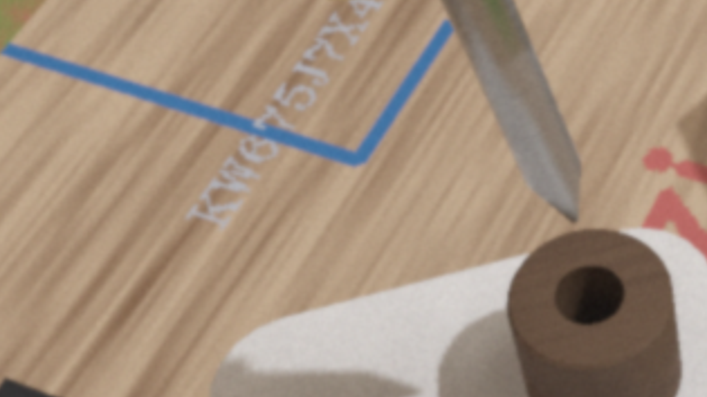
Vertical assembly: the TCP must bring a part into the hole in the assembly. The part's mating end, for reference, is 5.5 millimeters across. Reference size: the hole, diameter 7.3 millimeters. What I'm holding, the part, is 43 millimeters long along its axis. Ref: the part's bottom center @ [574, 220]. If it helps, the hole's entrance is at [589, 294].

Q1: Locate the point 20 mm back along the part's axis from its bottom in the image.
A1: [516, 88]
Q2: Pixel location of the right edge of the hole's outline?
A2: [624, 288]
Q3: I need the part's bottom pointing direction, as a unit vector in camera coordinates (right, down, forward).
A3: [0.19, 0.62, 0.76]
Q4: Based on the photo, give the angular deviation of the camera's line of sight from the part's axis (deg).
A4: 38
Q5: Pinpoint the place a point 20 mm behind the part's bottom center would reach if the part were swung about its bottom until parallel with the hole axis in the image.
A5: [549, 84]
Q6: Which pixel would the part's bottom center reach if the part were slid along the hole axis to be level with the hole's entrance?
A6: [591, 312]
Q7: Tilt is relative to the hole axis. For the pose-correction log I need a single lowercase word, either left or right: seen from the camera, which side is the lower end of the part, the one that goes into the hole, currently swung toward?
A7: right
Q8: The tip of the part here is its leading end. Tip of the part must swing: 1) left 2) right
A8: 1
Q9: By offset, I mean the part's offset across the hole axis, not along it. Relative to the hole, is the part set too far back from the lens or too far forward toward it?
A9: Too far forward toward the lens, 2.1 mm.
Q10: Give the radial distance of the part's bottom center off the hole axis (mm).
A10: 2.1
